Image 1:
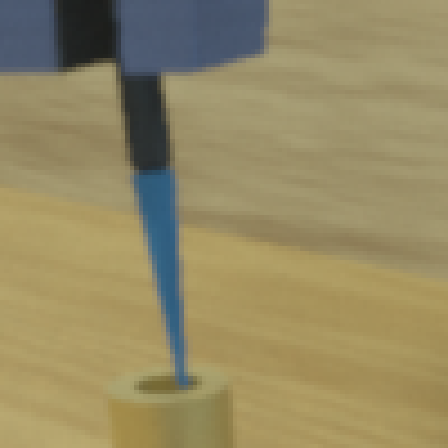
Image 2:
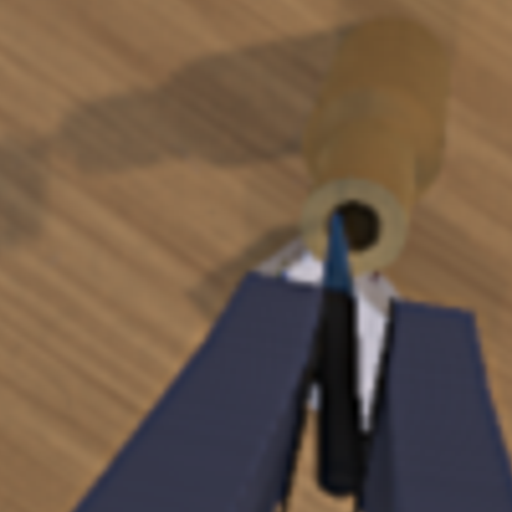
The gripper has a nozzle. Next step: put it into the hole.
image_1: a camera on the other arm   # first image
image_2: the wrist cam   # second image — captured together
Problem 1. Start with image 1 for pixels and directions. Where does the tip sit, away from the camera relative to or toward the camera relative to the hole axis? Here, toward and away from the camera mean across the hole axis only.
Toward

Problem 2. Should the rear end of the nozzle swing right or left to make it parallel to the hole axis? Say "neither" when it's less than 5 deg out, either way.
neither

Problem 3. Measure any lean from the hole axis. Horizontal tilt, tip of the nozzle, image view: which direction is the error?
Right

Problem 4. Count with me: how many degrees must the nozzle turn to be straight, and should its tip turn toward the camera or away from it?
7 degrees, away from the camera.

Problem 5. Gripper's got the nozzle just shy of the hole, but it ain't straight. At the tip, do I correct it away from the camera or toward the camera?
Away
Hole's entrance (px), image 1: (168, 384)
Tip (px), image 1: (183, 386)
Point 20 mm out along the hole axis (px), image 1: (154, 213)
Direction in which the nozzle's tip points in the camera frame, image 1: [0.14, 0.97, 0.20]
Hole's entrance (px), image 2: (353, 227)
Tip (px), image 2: (336, 216)
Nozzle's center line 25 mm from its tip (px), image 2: (337, 305)
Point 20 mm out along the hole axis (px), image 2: (339, 282)
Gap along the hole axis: 0 mm
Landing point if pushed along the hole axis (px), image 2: (336, 216)
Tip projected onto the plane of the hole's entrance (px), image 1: (183, 388)
